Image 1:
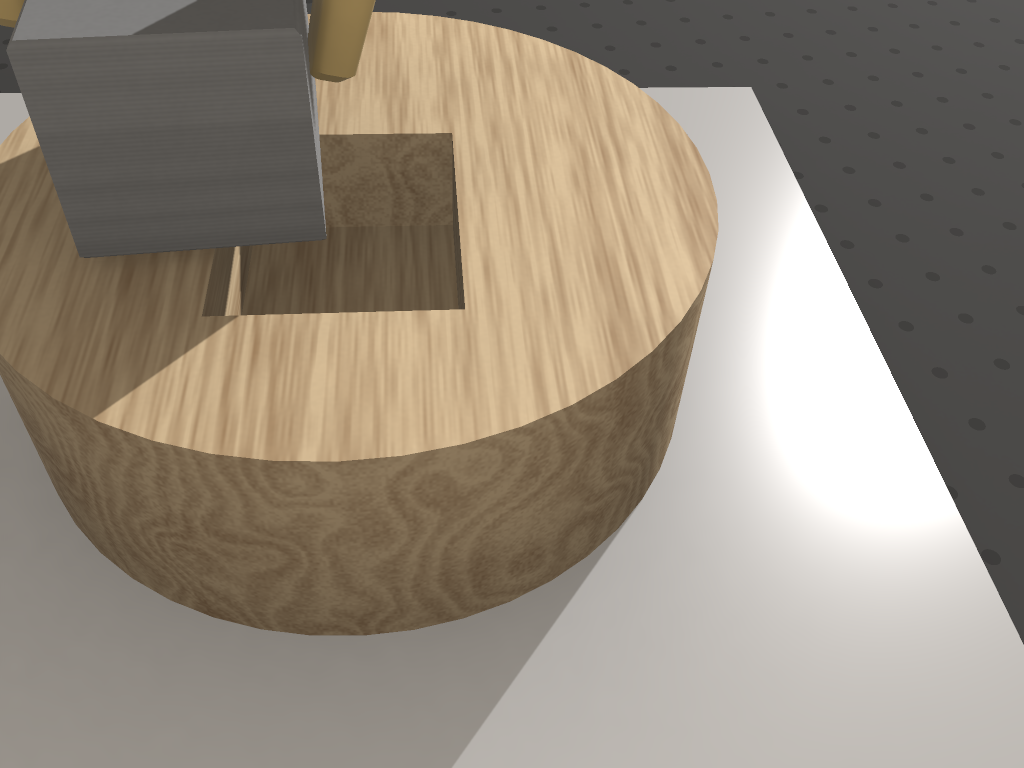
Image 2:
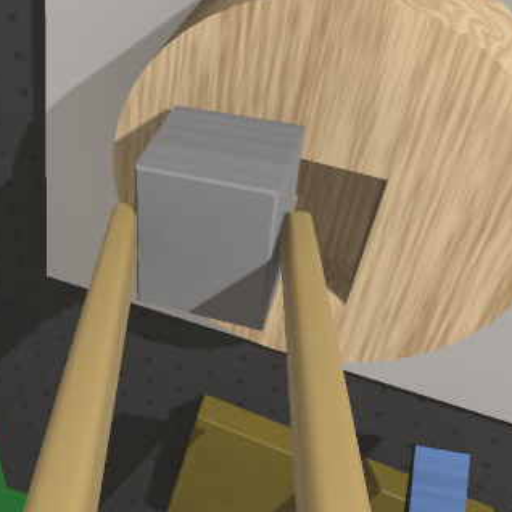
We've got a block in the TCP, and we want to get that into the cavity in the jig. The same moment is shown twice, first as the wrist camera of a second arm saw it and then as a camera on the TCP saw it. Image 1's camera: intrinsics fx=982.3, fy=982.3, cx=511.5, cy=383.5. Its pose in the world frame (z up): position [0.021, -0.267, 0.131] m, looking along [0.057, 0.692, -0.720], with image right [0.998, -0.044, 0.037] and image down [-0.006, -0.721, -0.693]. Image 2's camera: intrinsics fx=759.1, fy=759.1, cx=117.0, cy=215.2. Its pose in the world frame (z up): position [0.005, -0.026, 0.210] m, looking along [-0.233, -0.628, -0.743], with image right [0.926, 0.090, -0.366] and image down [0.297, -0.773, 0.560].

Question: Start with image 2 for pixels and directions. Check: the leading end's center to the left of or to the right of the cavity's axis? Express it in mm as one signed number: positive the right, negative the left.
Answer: -20.4

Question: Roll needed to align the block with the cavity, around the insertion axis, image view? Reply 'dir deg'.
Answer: cw 5.1

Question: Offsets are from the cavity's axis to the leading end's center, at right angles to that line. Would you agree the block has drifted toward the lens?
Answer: Yes
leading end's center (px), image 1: (211, 166)
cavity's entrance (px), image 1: (341, 214)
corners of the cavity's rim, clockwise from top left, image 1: (238, 135), (452, 133), (465, 309), (201, 316)
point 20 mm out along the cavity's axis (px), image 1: (327, 88)
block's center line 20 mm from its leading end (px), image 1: (184, 39)
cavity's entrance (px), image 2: (300, 229)
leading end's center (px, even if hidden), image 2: (233, 183)
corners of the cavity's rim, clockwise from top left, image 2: (251, 145), (388, 180), (345, 305), (227, 270)
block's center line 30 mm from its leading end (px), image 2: (201, 251)
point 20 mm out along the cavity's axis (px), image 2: (285, 276)
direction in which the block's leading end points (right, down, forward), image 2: [0.37, -0.56, 0.74]
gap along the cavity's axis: 1.7 mm
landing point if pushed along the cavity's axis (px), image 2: (235, 179)
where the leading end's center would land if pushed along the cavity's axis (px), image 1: (213, 176)
